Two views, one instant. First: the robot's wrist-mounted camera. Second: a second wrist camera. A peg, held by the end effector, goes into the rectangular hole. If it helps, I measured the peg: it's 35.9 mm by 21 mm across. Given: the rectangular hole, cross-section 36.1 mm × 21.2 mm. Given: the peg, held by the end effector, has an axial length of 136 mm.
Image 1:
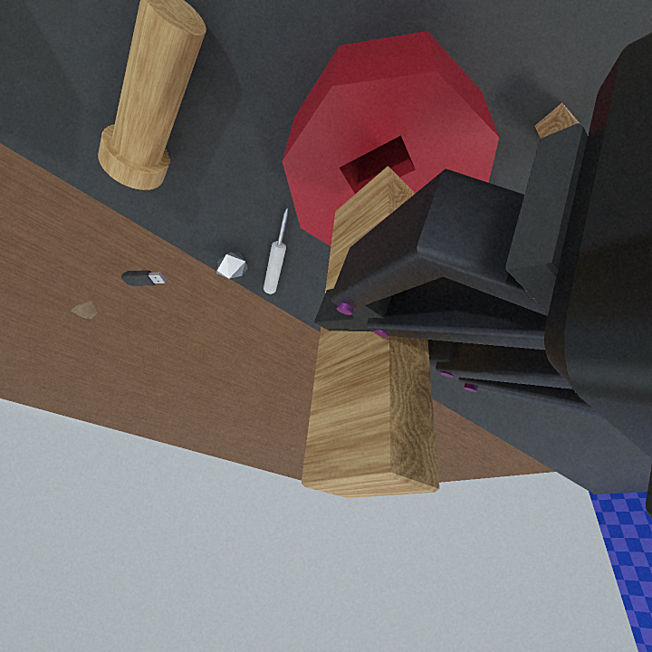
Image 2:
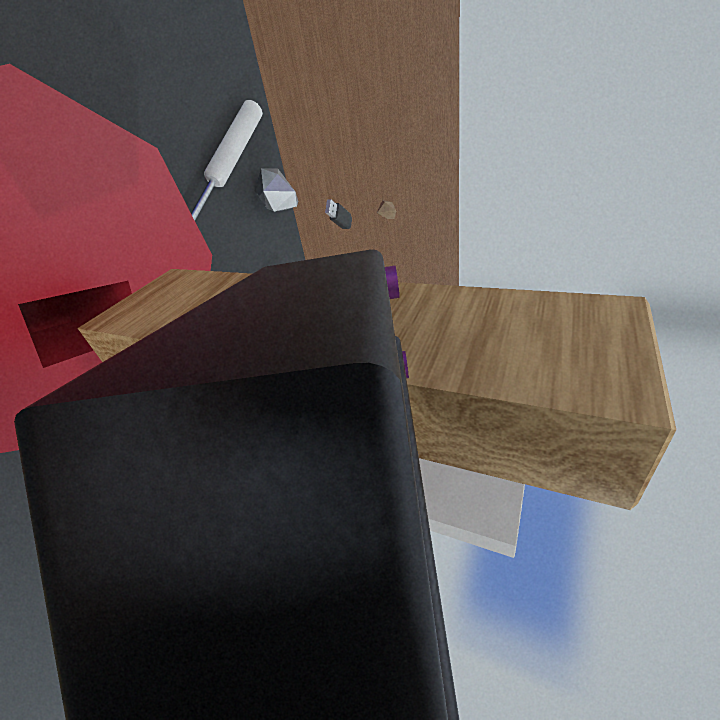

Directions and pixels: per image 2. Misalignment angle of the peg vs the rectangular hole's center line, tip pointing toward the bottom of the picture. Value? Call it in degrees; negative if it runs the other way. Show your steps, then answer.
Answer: Tip at [144, 323]
50 mm back along its center line: [268, 341]
If it were straight, that would be at [267, 341]
The difference has a component of 0.3 px toward the top of the picture
At about 3.66 px/mm, that's 0.3 / 3.66 = 0.1 mm
Its tail end leans asin(0.1 / 50) = 0° that way
Answer: 0
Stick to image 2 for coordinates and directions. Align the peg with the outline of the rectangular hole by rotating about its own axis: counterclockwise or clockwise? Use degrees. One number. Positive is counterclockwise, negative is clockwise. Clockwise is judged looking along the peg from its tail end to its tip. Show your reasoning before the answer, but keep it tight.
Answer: Across its tip, its midline runs from [128, 298] to [158, 346]
Matched to the rectangular hole, that would run from [136, 294] to [151, 350]
So it's rolled about 17° counterclockwise
Answer: -17
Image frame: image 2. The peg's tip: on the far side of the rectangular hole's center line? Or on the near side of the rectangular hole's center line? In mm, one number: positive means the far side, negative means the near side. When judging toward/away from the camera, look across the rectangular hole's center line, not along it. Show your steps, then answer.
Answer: Image 2: tip at [144, 323], rectangular hole at [89, 320]
Image 1: tip at [374, 201], rectangular hole at [377, 168]
Let g be the gap along the axis, d the offset away from image 2's camera, and s the offset downward in image 2
s ≈ -1.9 mm
In image 2 it looks 14.6 mm out along the axis: 0.51 g + 0.86 d + 0.01 s = 14.6
In image 1 it looks -1.3 mm across the axis (right is positive): -1.0 d = -1.3
Solving: g = 26.5 mm, d = 1.3 mm
Answer: +1.3
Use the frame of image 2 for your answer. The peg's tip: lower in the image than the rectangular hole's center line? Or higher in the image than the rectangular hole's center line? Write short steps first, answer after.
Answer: Tip at [144, 323], rectangular hole at [89, 320]
Gap along the axis ≈ 26.6 mm
Pushed straight in, it lands at [93, 316]
Its miss has a component of 5.5 px toward the top of the picture
Scale that way ≈ 2.84 px/mm
Offset = 5.5 / 2.84 = 1.9 mm
Answer: Higher
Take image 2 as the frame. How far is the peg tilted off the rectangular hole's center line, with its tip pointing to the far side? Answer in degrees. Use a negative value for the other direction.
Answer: -1
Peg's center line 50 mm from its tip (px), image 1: [372, 274]
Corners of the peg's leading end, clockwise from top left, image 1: [338, 210], [387, 167], [413, 193], [363, 230]
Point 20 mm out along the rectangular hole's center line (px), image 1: [376, 190]
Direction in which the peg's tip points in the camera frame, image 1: [0.09, -0.82, 0.56]
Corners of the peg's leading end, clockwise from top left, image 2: [80, 328], [168, 272], [192, 319], [117, 379]
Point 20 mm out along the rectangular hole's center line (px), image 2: [126, 326]
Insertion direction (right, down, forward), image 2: [-0.90, -0.14, 0.41]
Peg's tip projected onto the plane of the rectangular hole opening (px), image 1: [374, 172]
